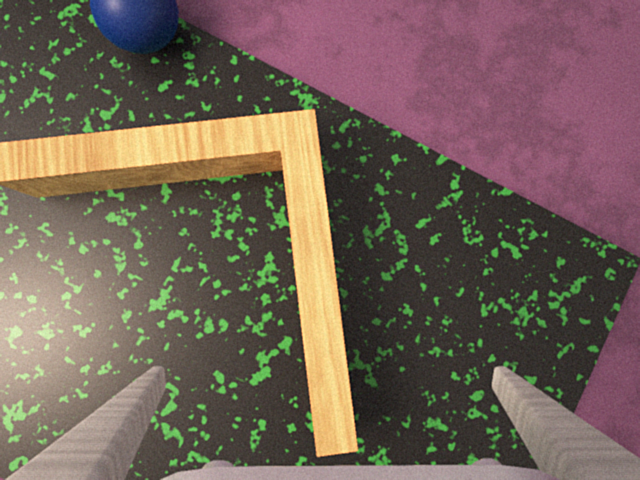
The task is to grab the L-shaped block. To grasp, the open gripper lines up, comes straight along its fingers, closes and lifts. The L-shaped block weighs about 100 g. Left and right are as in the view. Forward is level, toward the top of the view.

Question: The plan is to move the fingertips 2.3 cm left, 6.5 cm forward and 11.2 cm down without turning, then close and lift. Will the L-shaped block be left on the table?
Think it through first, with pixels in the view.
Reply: Open fingertips: (193, 201) and (352, 203)
Their height above the table: 1.0 cm
Way in: clear.
The fingers overlap it by 2.8 cm from their tips.
Width at the pads: 1.9 cm
Once gripped, the pads press on it about 5° from head-on.
Weight: about 100 g
Center of mass: (238, 221)
The pads can hold that.
Answer: No

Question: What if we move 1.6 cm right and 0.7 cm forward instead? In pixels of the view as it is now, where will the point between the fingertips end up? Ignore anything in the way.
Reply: (394, 348)

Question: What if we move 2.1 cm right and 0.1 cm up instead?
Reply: (418, 377)

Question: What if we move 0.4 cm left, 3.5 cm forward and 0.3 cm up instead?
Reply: (313, 232)

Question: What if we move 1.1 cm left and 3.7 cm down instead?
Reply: (289, 354)

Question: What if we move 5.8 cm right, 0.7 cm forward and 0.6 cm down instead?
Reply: (549, 345)

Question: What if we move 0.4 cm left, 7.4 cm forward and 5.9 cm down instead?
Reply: (312, 152)
